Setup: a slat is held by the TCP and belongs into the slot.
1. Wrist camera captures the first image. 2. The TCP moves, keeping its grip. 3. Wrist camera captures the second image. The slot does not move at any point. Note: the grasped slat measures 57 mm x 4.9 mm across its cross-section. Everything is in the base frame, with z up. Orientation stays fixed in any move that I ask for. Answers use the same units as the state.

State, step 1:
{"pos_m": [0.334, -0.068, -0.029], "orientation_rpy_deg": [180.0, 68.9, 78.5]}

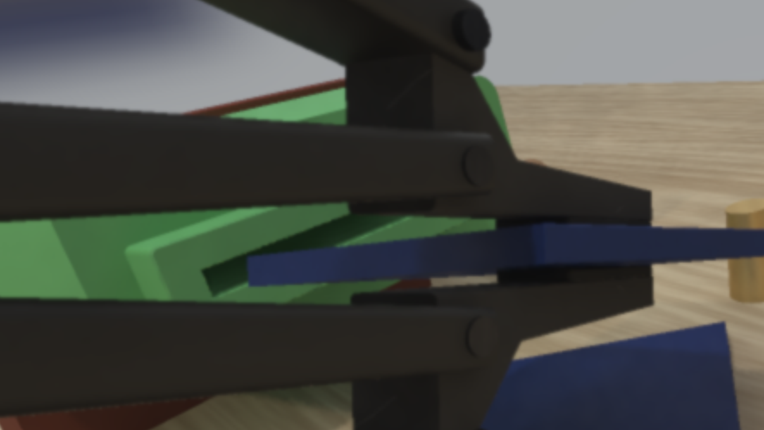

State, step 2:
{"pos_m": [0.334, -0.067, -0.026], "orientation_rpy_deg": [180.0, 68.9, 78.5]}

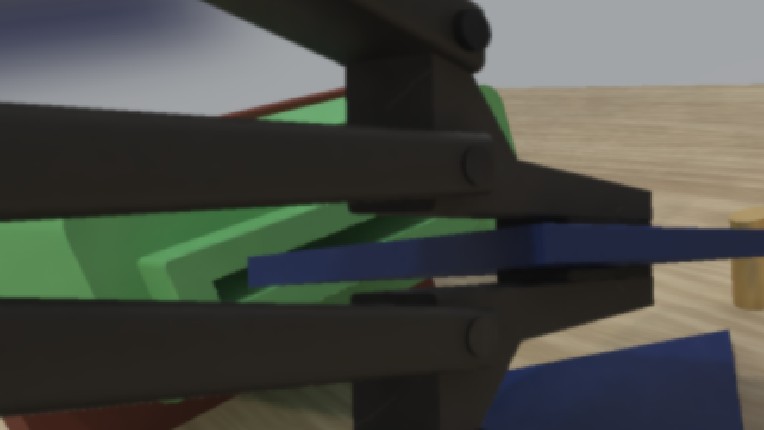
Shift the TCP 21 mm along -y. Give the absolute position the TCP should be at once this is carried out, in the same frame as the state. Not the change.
[0.334, -0.088, -0.026]
